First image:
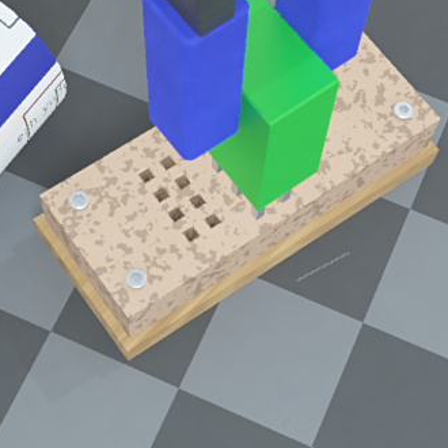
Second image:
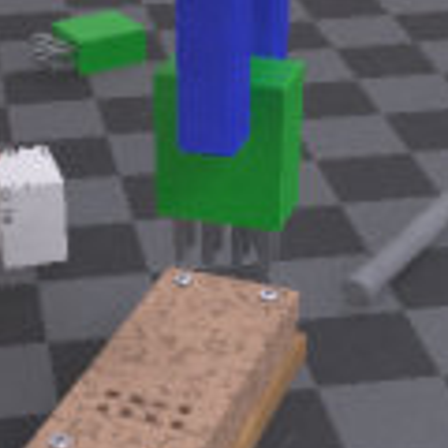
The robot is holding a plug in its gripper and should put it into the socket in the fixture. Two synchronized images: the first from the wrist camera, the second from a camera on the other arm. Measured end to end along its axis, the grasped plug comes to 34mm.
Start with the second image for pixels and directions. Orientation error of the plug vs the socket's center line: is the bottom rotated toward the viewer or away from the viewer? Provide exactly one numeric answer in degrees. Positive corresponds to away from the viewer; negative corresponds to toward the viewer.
0.8
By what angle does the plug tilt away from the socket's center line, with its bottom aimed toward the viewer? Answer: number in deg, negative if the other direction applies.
-0.8
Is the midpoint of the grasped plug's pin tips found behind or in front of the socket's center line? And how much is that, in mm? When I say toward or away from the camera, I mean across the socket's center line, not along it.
6 mm in front
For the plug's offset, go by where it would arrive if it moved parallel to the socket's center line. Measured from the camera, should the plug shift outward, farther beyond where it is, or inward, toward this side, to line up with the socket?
Outward
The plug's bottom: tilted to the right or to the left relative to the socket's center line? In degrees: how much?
1.2° right
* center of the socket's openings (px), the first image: [179, 197]
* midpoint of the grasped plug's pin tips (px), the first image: [240, 170]
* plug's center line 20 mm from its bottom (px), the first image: [247, 102]
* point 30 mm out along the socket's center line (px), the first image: [182, 116]
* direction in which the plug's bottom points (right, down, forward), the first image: [0.00, 0.36, 0.93]
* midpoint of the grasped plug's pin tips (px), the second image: [226, 258]
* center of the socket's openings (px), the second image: [142, 408]
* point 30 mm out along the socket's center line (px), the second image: [141, 271]
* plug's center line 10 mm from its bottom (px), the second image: [227, 205]
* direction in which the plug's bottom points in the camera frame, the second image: [0.05, 0.78, 0.63]
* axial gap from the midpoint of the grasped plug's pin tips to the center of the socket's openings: 36 mm
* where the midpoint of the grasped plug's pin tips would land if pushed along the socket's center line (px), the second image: [221, 426]
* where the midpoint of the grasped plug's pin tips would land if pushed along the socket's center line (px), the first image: [226, 260]
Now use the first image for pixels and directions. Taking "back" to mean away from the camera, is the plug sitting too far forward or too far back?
too far forward
